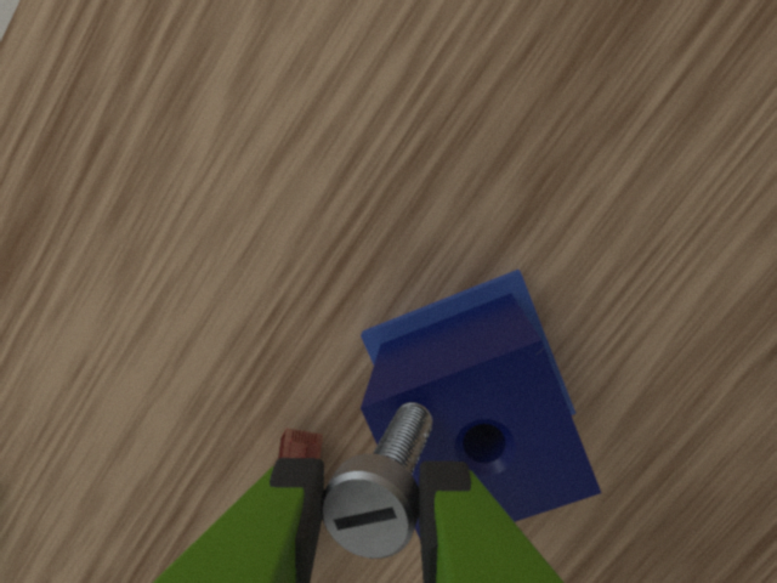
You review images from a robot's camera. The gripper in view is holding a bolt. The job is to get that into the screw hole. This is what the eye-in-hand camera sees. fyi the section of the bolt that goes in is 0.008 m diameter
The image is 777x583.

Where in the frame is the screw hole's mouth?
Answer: (485, 447)
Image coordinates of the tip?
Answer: (414, 419)
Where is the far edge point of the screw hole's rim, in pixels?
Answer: (485, 467)
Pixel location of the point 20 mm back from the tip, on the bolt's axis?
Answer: (389, 470)
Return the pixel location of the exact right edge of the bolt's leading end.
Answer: (432, 420)
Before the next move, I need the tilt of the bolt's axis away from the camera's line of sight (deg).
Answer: 29
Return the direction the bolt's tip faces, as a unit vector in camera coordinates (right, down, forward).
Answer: [0.26, -0.24, 0.93]
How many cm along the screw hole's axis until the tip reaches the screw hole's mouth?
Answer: 0.22 cm
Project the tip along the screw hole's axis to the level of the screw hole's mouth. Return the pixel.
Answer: (414, 415)
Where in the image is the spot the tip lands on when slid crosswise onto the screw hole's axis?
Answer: (485, 452)
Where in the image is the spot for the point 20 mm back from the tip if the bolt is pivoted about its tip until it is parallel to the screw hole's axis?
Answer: (410, 466)
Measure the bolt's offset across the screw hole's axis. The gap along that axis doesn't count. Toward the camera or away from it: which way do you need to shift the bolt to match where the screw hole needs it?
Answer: Away
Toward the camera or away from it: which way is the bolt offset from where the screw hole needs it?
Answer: Toward
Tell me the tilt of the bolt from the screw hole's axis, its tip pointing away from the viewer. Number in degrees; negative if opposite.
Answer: -2
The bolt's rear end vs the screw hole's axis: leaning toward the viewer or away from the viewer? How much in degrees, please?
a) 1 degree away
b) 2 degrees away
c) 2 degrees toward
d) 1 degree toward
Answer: b
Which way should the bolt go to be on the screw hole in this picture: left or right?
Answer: right
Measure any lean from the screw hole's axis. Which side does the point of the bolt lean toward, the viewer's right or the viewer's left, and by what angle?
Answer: The viewer's right, 11°
